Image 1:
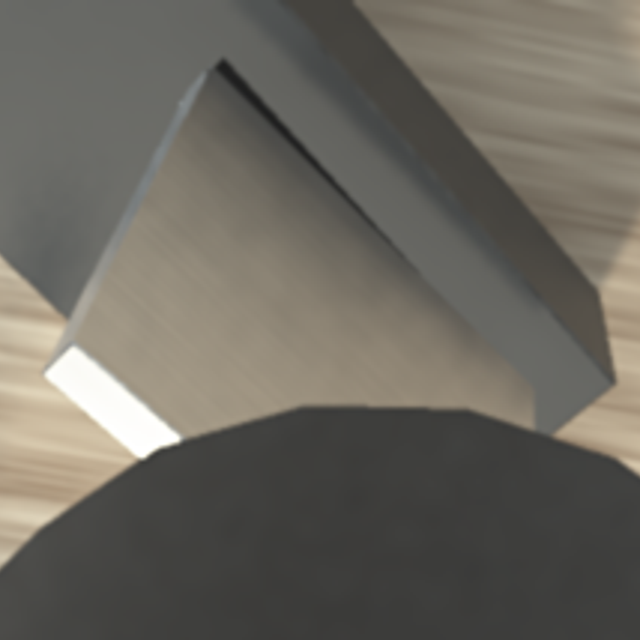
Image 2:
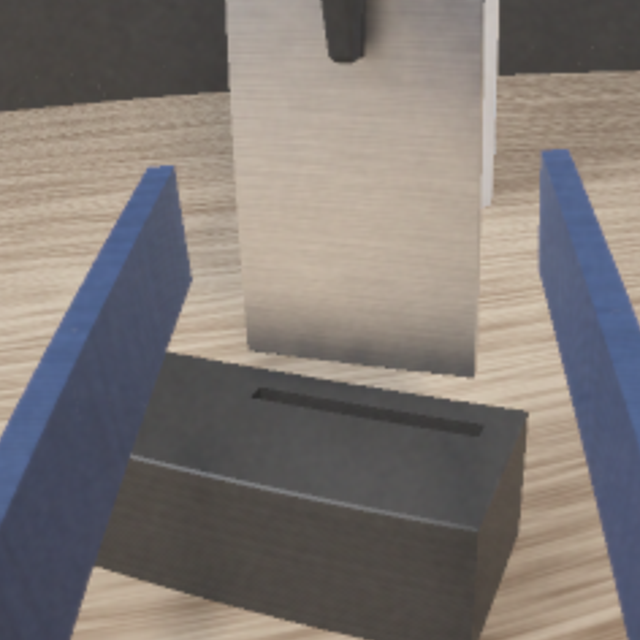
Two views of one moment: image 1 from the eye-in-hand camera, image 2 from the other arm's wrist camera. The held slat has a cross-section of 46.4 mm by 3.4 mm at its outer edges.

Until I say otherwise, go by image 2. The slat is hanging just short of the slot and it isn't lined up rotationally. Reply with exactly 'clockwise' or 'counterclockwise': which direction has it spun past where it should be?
counterclockwise

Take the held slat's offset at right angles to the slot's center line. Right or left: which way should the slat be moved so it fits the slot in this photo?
right

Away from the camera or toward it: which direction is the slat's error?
Away from the camera.

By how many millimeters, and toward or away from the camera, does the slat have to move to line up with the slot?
3 mm toward the camera.
